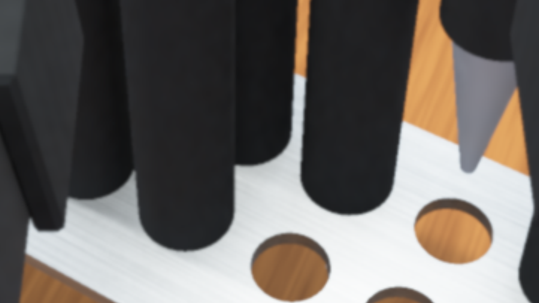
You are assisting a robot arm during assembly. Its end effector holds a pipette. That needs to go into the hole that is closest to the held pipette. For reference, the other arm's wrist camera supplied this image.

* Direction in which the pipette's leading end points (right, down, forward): [0.01, 0.72, 0.69]
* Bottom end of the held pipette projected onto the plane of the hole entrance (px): (454, 236)
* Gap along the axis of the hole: 1.76 cm
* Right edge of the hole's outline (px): (493, 239)

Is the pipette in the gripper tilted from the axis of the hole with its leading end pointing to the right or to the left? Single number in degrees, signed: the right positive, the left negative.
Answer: 0
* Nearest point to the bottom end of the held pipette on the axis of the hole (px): (467, 160)
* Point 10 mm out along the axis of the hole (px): (461, 191)

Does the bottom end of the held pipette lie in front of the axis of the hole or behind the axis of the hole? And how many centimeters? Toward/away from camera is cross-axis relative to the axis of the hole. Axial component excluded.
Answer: In front, 0.11 cm

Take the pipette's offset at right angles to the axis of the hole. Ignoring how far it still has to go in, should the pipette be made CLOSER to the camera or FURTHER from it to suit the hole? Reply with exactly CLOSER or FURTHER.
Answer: FURTHER
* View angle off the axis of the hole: 35°
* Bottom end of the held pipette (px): (467, 167)
